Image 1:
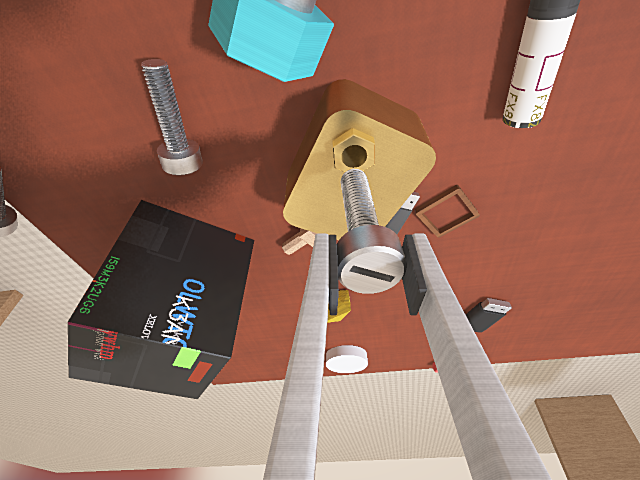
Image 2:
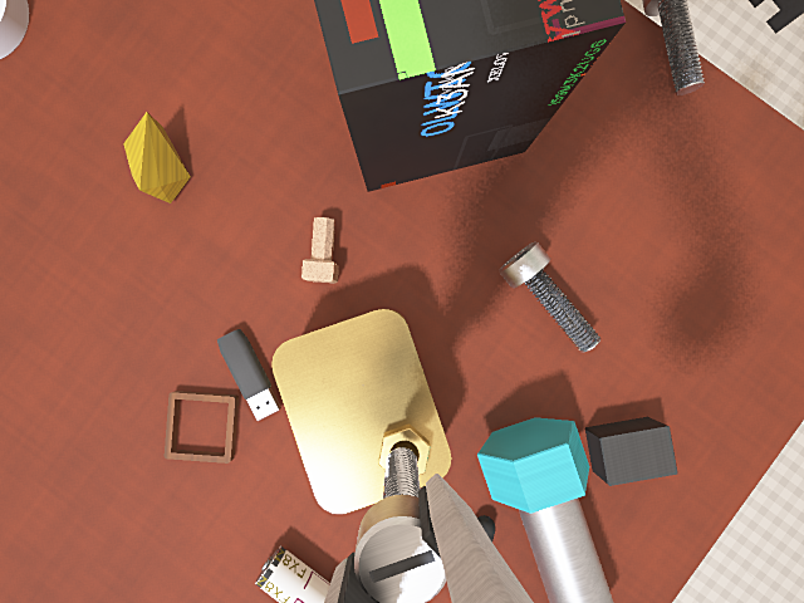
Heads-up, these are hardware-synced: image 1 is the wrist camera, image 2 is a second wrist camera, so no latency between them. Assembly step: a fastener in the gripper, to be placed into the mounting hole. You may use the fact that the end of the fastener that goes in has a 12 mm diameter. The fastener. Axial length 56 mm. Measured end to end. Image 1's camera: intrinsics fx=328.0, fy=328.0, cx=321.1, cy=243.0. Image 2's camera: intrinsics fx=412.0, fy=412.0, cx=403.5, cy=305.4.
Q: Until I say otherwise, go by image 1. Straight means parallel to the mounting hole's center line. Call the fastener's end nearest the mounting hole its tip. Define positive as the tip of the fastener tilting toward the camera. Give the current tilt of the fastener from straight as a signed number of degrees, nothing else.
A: -2
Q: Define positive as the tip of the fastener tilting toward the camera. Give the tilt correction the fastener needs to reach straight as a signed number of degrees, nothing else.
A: 2
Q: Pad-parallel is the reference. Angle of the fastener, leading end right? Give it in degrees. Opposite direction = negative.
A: -2
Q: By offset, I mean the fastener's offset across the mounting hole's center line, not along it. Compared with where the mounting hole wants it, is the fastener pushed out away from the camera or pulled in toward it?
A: Pushed out
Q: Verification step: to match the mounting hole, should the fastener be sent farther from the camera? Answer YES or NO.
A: NO
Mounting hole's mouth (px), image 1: (354, 156)
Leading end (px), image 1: (353, 179)
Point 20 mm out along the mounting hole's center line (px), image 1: (357, 181)
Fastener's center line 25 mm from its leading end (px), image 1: (360, 214)
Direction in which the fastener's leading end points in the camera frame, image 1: [-0.04, -0.69, 0.73]
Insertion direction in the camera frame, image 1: [0.00, -0.72, 0.69]
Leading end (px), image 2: (401, 462)
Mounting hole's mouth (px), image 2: (404, 455)
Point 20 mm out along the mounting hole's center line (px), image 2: (404, 475)
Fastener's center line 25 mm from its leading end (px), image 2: (401, 497)
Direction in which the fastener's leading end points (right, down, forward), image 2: [-0.01, -0.06, 1.00]
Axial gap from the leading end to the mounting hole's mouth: 15 mm
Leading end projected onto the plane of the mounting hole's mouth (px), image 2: (401, 448)
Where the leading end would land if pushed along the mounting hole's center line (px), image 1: (351, 161)
